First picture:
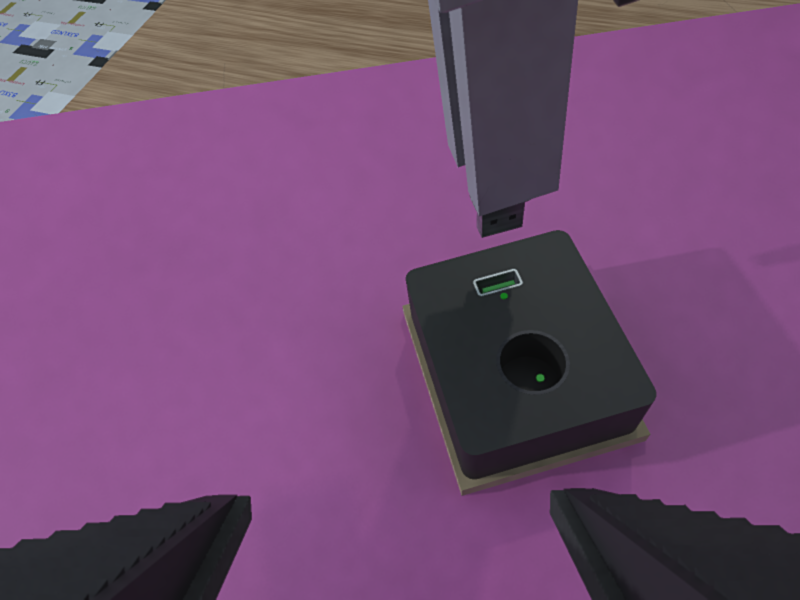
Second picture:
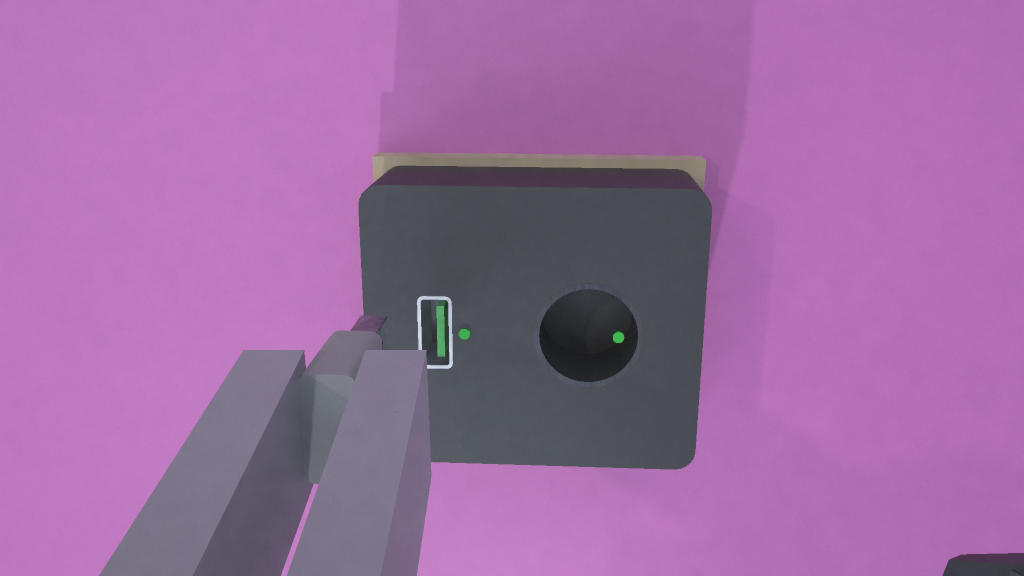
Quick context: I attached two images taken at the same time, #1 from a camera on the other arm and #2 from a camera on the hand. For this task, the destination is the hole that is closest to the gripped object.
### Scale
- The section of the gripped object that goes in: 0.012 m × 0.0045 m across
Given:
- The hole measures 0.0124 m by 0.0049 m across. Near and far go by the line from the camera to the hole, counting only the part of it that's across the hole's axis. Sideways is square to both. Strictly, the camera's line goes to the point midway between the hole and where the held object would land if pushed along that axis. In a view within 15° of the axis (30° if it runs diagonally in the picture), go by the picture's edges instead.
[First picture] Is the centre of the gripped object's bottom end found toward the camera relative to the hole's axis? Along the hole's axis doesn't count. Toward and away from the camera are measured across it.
no
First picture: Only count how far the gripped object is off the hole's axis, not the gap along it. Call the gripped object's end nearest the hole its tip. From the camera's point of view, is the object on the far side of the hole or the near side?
The far side
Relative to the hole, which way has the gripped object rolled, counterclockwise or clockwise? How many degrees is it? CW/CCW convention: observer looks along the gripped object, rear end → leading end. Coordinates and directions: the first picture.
0°
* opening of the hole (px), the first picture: [497, 282]
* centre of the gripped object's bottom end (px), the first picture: [499, 227]
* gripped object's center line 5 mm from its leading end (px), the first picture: [500, 215]
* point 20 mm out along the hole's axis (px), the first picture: [500, 239]
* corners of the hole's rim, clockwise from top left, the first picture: [474, 281], [514, 270], [520, 283], [480, 294]
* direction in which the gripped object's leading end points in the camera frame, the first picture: [0.10, 0.54, 0.83]
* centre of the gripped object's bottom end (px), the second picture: [375, 350]
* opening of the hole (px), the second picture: [435, 332]
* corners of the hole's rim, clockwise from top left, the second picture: [420, 299], [448, 299], [449, 365], [422, 364]
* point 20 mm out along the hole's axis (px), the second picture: [417, 375]
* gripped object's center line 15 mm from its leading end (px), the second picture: [354, 387]
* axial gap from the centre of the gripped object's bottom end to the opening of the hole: 16 mm
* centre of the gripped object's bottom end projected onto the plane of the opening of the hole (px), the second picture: [393, 318]
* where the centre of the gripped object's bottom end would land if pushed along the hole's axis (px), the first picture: [497, 261]
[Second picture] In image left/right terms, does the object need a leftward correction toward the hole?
No
